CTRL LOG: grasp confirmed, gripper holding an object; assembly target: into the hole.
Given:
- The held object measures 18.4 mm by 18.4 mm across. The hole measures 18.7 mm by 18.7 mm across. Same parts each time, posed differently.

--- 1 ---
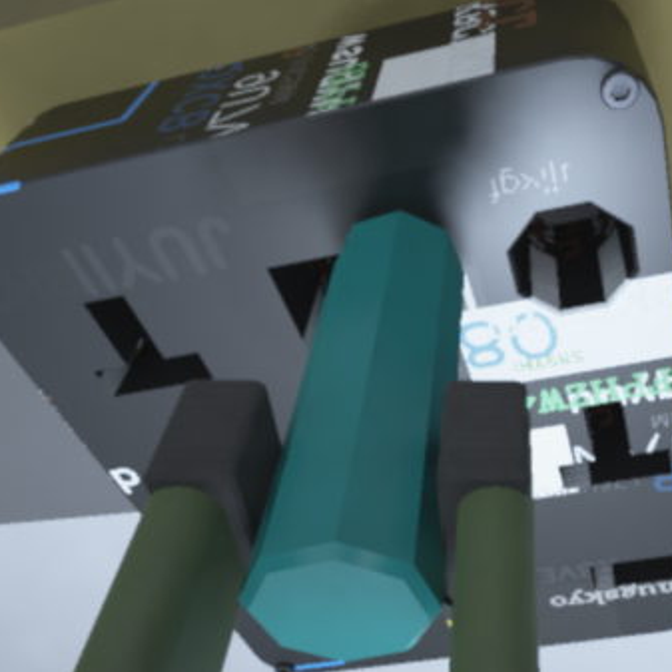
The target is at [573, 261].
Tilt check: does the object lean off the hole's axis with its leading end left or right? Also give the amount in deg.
0°
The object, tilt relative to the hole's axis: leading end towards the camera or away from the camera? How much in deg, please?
0°
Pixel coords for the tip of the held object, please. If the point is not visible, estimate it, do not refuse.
[401, 264]
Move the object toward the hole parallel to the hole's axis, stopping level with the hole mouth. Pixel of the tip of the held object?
[401, 260]
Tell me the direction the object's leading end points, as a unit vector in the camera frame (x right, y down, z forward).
[0.00, -0.66, 0.75]

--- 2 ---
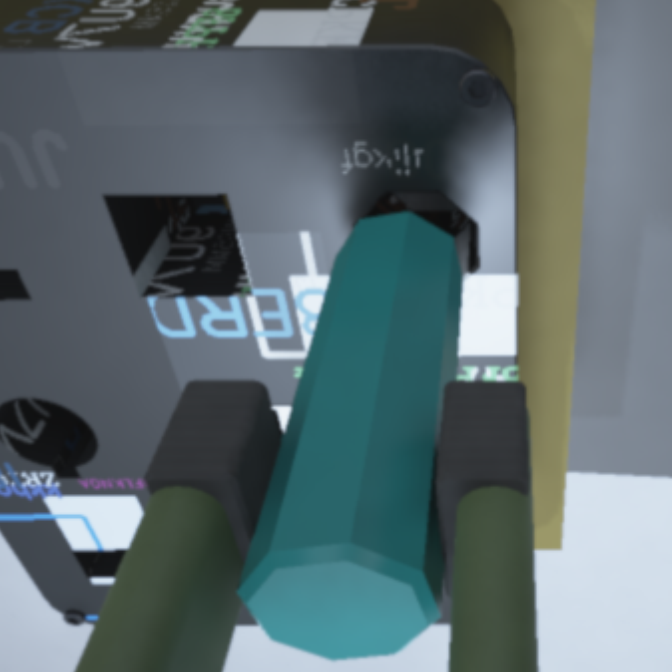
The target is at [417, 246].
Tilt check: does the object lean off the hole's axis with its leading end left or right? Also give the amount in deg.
0°
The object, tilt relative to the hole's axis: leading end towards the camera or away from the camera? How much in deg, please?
0°
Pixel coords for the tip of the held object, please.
[401, 264]
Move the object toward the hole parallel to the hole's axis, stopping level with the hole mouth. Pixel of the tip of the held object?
[404, 246]
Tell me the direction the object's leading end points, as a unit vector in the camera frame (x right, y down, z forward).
[0.00, -0.66, 0.75]
